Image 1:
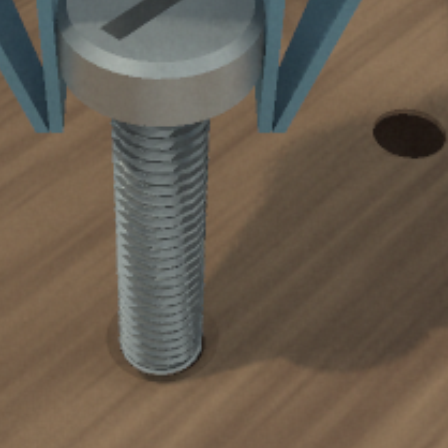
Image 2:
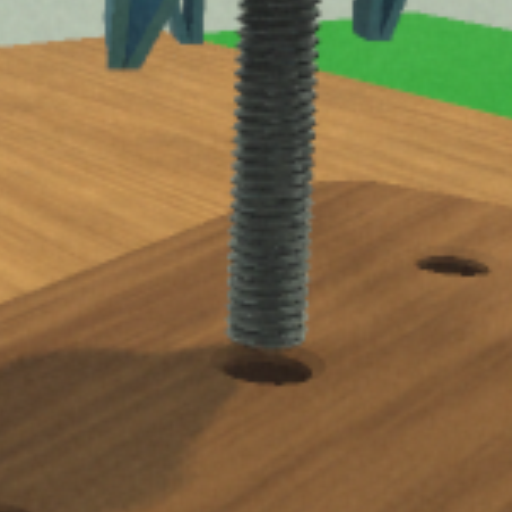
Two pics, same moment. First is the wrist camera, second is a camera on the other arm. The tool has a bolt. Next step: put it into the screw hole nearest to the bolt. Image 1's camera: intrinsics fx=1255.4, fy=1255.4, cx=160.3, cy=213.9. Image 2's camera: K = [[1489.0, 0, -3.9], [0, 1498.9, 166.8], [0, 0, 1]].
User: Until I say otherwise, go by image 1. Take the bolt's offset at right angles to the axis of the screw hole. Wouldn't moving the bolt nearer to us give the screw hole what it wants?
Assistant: No
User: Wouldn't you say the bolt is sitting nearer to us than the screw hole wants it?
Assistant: Yes
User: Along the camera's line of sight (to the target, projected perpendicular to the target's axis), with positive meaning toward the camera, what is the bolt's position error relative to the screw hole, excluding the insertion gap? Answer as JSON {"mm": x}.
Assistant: {"mm": 3}
